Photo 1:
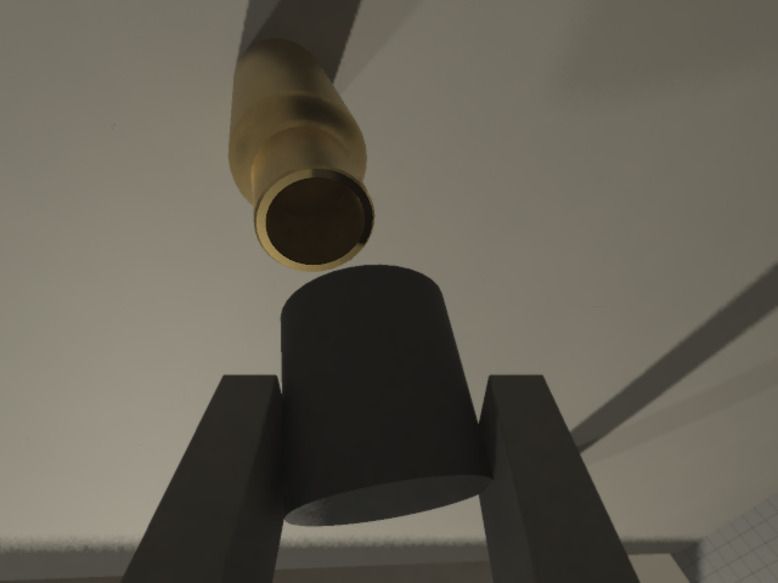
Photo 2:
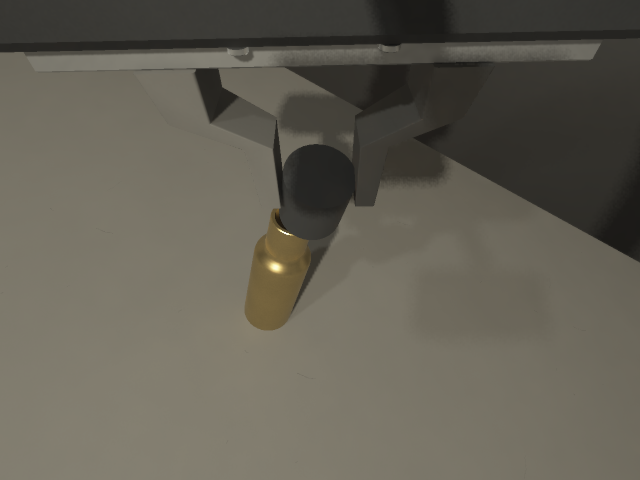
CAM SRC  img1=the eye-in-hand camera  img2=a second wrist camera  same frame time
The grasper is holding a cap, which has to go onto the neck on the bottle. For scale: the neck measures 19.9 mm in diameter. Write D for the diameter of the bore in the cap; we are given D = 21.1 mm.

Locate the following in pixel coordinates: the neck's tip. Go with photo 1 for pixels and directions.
(316, 224)

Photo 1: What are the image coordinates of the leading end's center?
(363, 314)

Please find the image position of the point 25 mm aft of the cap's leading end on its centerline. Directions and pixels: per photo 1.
(388, 485)

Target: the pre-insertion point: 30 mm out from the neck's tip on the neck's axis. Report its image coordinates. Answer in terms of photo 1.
(350, 353)

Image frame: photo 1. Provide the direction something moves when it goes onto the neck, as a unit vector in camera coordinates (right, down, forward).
[-0.25, -0.61, 0.75]

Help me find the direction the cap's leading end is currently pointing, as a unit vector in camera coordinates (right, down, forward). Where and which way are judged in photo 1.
[-0.16, -0.81, 0.56]

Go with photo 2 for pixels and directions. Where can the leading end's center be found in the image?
(310, 211)

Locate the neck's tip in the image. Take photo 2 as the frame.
(293, 218)

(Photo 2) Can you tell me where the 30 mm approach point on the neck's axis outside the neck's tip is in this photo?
(307, 166)

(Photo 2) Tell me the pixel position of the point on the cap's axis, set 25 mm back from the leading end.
(319, 178)

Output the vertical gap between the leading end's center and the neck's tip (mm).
14.4 mm

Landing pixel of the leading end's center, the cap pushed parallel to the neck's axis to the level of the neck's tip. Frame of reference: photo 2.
(302, 234)

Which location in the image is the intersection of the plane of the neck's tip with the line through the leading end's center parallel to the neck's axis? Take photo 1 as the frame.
(346, 262)

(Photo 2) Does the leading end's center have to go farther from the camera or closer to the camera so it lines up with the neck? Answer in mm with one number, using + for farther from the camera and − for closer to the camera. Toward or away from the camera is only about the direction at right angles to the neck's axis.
7.6

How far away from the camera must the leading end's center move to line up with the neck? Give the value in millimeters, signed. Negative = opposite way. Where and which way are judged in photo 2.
7.6

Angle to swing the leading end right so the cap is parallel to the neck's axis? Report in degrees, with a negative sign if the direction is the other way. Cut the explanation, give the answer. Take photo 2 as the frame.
-1.7

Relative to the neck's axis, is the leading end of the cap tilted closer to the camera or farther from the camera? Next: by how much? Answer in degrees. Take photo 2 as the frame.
Farther, 17.1 degrees

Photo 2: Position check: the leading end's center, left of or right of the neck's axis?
Right

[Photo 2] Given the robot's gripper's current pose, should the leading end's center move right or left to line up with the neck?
Left

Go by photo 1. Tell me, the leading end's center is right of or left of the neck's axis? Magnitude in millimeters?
Right, 3.1 mm

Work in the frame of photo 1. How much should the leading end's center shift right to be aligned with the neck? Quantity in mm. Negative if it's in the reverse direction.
-3.1

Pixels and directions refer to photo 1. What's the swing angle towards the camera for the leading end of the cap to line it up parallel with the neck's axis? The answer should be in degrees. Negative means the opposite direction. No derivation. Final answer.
-15.4

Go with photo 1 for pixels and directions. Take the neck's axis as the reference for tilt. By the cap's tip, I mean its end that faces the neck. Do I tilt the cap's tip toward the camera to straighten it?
No.
